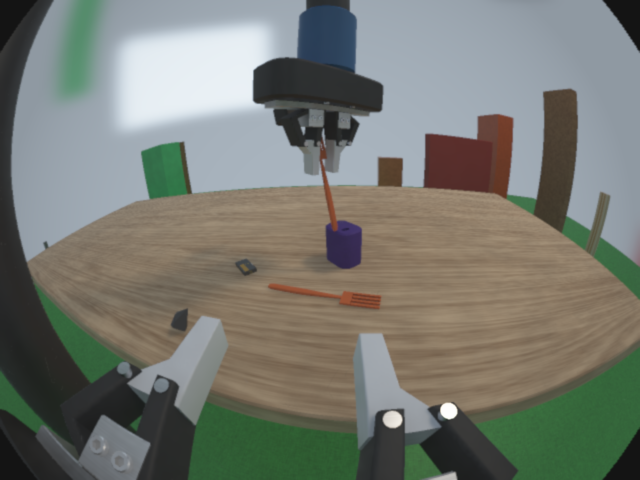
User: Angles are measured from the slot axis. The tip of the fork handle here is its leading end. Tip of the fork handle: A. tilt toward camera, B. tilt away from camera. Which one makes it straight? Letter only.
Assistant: B

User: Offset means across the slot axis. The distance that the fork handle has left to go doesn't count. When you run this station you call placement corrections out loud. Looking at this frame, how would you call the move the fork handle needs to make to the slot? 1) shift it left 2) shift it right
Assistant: 2

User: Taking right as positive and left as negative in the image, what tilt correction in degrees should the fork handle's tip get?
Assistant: -9°
